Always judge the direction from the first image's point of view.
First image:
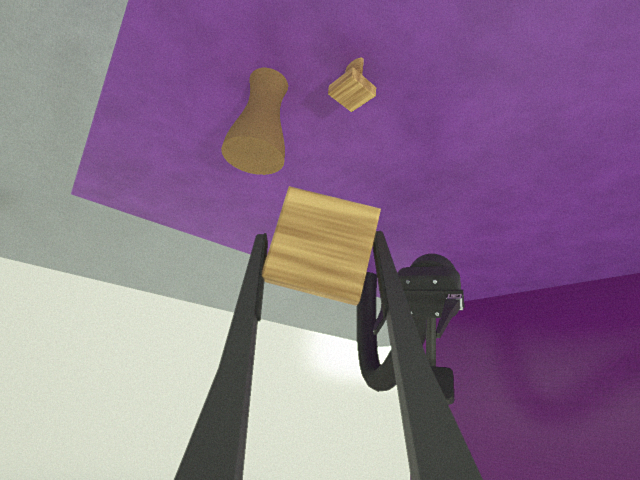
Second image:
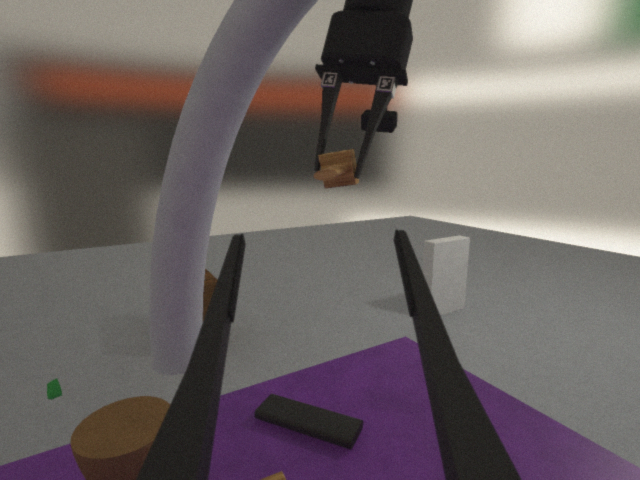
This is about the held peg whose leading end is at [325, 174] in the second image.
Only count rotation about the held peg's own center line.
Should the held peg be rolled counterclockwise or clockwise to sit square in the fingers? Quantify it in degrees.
16.2° counterclockwise

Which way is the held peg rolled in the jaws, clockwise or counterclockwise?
clockwise
